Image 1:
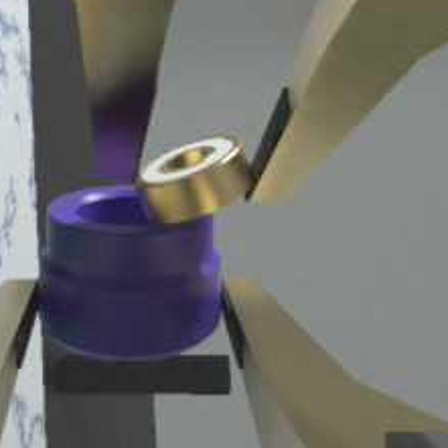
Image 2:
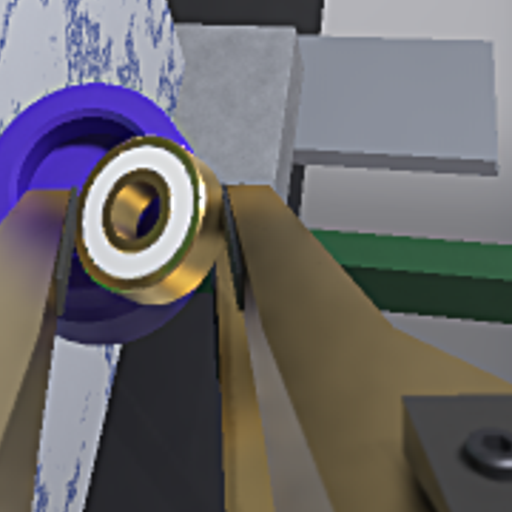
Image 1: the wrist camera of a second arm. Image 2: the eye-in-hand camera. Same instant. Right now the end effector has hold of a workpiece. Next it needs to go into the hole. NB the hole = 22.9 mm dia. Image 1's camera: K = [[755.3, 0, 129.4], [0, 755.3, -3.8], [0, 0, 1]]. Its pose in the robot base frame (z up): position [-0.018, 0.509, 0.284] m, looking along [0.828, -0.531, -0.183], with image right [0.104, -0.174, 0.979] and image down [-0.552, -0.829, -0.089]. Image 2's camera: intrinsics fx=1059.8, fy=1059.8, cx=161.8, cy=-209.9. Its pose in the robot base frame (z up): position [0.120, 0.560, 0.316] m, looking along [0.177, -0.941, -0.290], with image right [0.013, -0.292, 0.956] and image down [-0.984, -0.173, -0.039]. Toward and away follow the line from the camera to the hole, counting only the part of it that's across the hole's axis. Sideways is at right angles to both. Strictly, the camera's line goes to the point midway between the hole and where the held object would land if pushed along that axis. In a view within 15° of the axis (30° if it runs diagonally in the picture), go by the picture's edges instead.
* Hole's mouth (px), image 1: (129, 206)
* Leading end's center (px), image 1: (199, 194)
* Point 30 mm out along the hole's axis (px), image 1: (129, 63)
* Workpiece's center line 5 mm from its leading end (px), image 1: (190, 170)
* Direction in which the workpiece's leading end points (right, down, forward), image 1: [0.36, 0.93, 0.06]
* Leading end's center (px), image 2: (160, 224)
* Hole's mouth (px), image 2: (83, 179)
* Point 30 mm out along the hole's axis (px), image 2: (40, 91)
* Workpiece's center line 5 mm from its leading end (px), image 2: (144, 215)
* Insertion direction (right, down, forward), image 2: [0.15, 0.68, 0.72]
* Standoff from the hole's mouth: 5 mm
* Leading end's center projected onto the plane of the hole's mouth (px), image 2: (166, 238)
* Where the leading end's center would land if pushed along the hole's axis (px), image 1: (199, 222)
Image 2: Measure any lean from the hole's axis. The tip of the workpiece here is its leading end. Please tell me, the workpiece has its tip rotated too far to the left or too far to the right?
Too far to the right.
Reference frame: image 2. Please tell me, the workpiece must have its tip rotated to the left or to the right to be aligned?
To the left.
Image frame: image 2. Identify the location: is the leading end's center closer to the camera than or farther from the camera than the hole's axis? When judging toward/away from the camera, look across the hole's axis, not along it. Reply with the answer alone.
Closer
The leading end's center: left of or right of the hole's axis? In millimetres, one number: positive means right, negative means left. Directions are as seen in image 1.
+14
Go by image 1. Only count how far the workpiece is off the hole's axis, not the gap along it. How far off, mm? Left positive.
-14 mm
